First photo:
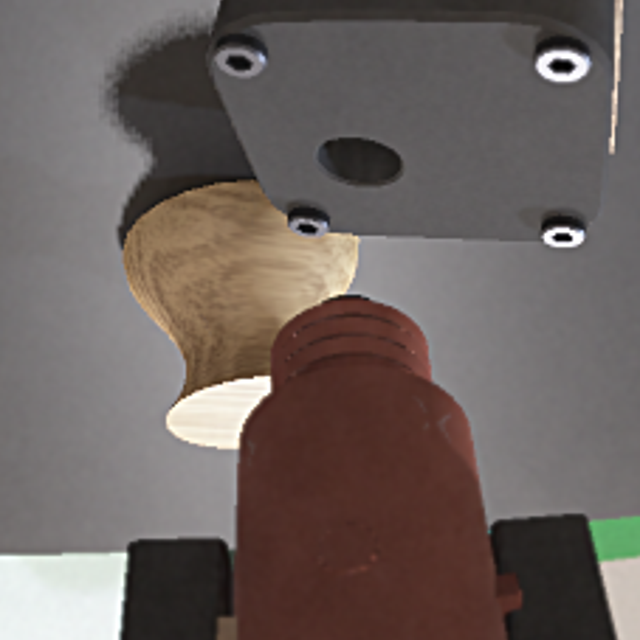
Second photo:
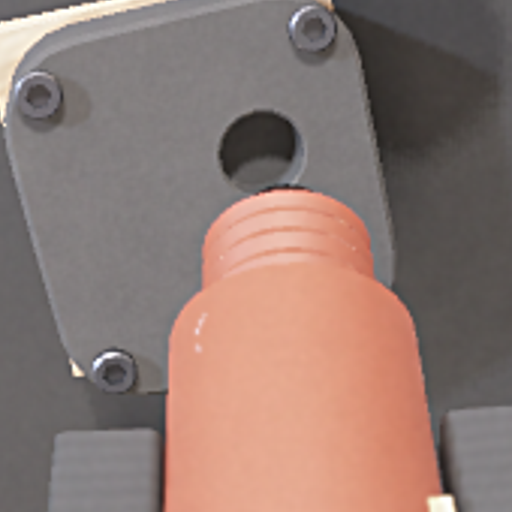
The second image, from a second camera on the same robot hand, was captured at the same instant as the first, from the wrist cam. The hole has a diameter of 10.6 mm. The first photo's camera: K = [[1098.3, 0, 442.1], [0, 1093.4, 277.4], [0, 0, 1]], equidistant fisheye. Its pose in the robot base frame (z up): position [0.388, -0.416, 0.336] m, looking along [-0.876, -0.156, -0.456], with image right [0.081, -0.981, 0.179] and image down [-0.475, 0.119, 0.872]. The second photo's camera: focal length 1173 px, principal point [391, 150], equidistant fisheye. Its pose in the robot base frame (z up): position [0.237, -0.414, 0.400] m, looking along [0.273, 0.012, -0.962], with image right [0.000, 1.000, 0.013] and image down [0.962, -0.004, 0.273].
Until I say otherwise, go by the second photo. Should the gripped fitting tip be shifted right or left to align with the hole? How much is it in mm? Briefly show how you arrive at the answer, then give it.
Tip at [285, 216], hole at [262, 154]
Gap along the axis ≈ 22.1 mm
Pushed straight in, it lands at [250, 168]
Its miss has a component of 12.5 px left
Scale that way ≈ 7.96 px/mm
Offset = 12.5 / 7.96 = 1.6 mm
Final answer: right, 1.6 mm

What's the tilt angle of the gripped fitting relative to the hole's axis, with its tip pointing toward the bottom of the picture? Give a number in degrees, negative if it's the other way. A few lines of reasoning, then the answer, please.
Tip at [285, 216]
30 mm back along its center line: [299, 443]
If it were straight, that would be at [356, 313]
The difference has a component of 139.6 px toward the bottom of the picture
At about 10.68 px/mm, that's 139.6 / 10.68 = 13.1 mm
Its tail end leans asin(13.1 / 30) = 26° that way, so its tip points toward the top of the picture
Final answer: -26

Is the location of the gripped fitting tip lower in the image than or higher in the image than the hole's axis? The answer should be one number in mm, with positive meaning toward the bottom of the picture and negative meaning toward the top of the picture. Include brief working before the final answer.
Tip at [285, 216], hole at [262, 154]
Gap along the axis ≈ 22.1 mm
Pushed straight in, it lands at [250, 168]
Its miss has a component of 12.4 px toward the bottom of the picture
Scale that way ≈ 7.86 px/mm
Offset = 12.4 / 7.86 = 1.6 mm
Final answer: 1.6

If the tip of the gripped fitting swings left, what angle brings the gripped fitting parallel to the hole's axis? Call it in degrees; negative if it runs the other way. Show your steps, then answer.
Tip at [285, 216]
30 mm back along its center line: [299, 443]
If it were straight, that would be at [356, 313]
The difference has a component of 51.8 px left
At about 11.53 px/mm, that's 51.8 / 11.53 = 4.5 mm
Its tail end leans asin(4.5 / 30) = 9° that way, so its tip points right
Final answer: 9

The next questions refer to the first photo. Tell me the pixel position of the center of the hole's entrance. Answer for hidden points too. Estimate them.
[358, 163]

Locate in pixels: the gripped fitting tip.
[347, 324]

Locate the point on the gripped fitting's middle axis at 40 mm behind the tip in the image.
[367, 625]

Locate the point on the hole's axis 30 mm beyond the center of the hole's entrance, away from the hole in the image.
[324, 392]

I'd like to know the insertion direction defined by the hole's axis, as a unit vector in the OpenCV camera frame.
[0.09, -0.89, 0.44]

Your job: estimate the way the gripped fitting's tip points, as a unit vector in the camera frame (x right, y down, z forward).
[-0.10, -0.62, 0.77]

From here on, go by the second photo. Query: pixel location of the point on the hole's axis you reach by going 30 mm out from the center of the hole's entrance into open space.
[315, 220]

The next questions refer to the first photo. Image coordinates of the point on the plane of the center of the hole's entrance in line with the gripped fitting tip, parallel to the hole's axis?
[372, 157]

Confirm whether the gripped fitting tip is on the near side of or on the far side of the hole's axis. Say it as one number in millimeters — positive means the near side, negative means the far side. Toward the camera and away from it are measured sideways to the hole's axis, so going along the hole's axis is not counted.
1.7

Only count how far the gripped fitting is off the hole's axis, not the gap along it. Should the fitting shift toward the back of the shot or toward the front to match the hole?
Toward the back
